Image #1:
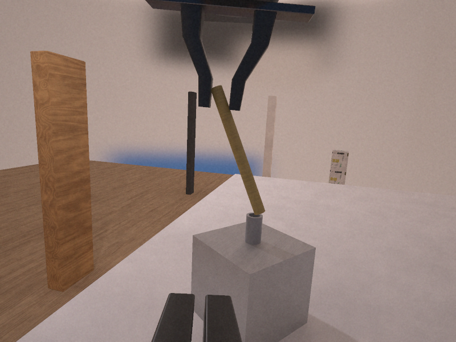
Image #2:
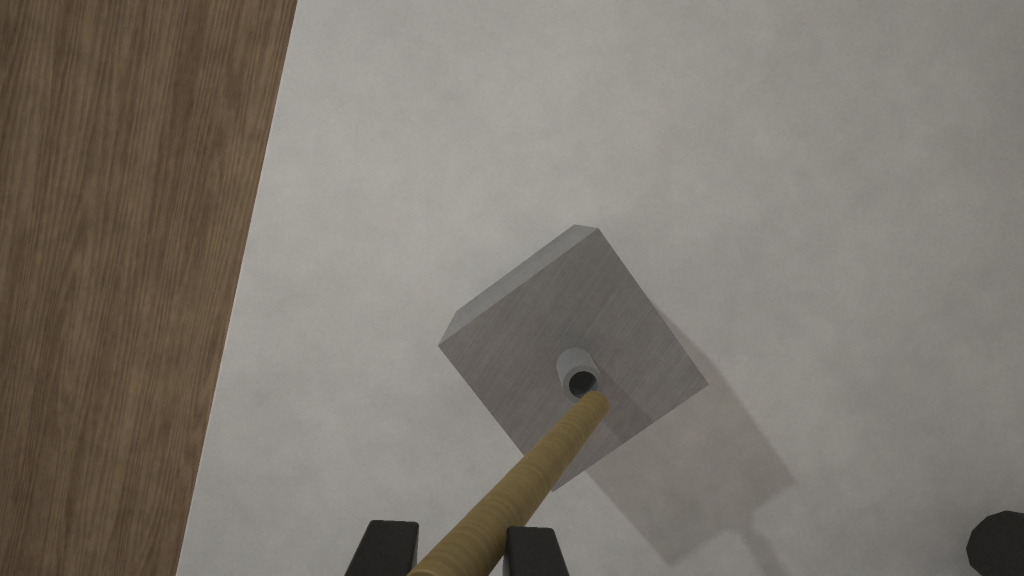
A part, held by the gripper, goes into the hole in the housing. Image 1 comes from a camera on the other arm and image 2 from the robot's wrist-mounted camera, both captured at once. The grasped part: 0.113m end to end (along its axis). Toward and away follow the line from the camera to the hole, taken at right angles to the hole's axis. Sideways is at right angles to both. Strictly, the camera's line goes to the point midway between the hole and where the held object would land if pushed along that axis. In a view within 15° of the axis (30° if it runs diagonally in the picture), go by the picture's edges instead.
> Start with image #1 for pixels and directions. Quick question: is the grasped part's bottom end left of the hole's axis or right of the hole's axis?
right
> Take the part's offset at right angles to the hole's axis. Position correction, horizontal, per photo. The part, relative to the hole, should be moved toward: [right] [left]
Left
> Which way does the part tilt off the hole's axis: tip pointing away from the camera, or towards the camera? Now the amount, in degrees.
towards, 1°
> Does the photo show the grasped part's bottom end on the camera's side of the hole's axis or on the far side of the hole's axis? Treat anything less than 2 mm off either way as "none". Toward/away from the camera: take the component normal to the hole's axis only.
camera's side
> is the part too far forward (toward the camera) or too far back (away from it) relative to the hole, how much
too far forward, 5 mm
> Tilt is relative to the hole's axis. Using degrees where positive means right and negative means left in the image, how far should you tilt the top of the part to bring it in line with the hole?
23°
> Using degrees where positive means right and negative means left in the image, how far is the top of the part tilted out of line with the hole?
-23°
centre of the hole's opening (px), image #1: x=254, y=215
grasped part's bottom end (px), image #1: x=259, y=212
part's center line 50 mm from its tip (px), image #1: x=241, y=158
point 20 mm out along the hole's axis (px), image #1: x=256, y=193
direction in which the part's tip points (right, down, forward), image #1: [0.33, 0.94, 0.11]
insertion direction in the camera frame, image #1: [-0.05, 0.98, 0.18]
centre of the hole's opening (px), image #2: x=583, y=385
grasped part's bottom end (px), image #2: x=595, y=404
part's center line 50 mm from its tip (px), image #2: x=552, y=455
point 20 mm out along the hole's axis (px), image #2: x=592, y=405
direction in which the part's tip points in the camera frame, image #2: [0.37, -0.07, 0.93]
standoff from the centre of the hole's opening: 5 mm
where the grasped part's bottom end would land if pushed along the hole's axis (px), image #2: x=592, y=400
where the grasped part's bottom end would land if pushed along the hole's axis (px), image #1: x=259, y=217
